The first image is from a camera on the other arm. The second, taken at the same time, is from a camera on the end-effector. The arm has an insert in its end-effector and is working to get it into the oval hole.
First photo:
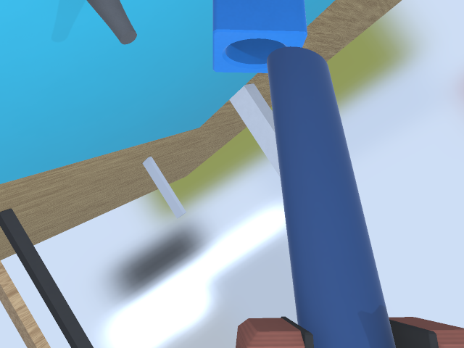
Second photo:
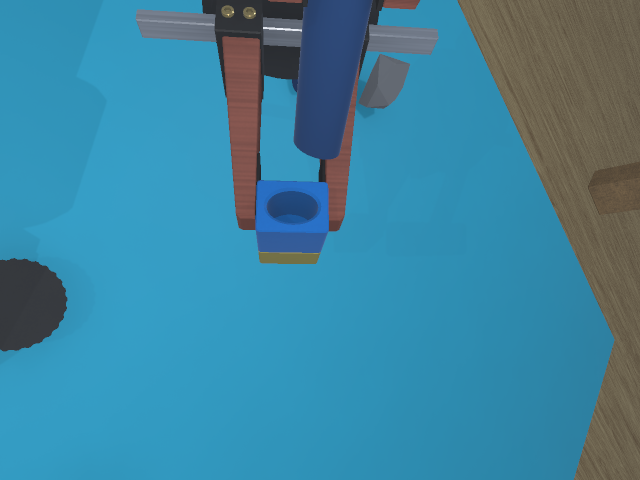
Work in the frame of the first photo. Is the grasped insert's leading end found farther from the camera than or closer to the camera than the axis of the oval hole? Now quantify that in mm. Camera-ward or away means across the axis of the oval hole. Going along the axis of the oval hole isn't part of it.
Closer, 12.3 mm

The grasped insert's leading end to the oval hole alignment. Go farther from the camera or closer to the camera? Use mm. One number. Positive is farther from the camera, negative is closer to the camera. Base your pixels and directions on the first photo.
12.3

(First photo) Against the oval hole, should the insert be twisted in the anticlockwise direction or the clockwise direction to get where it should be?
anticlockwise

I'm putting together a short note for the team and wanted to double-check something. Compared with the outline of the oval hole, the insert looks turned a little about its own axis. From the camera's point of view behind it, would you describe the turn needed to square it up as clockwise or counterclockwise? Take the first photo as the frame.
Counterclockwise

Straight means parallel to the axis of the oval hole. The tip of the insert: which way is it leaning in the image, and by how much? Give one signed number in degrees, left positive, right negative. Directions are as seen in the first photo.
3°

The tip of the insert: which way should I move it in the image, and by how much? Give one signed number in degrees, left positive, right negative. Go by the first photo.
-3°

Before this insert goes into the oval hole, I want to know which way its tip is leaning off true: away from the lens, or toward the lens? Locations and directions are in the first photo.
Away from the lens

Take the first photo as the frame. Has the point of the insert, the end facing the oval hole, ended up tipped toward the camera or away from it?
Away from it
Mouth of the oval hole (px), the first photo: (256, 54)
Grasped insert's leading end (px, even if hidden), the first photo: (297, 63)
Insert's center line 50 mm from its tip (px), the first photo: (344, 326)
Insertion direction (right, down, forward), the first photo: [-0.01, -0.96, 0.27]
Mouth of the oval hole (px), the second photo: (292, 205)
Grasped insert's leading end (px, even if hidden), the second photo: (316, 147)
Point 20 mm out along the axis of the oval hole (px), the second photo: (295, 178)
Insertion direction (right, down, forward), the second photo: [-0.10, 0.30, 0.95]
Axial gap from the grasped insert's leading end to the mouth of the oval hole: 12.2 mm
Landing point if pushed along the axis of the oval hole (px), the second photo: (313, 166)
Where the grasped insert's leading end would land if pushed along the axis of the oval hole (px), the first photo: (293, 15)
